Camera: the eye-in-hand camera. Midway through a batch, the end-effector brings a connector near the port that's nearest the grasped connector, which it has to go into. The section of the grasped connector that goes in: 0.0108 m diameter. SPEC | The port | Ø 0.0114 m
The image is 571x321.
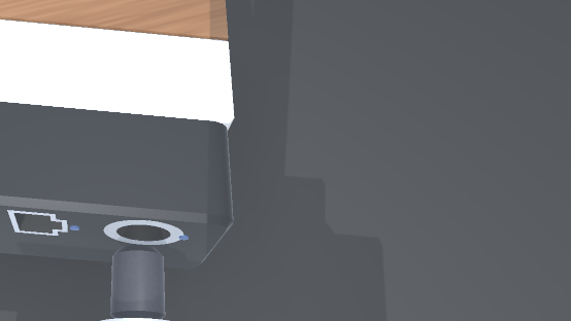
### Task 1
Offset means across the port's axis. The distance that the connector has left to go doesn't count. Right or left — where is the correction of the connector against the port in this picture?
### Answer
Right
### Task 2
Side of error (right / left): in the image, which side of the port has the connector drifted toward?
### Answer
Left
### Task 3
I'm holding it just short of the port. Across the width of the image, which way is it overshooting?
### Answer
To the left.
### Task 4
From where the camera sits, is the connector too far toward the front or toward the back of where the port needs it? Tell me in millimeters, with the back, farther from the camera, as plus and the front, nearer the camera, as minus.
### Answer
+3 mm
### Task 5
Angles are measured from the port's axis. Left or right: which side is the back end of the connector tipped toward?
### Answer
Right
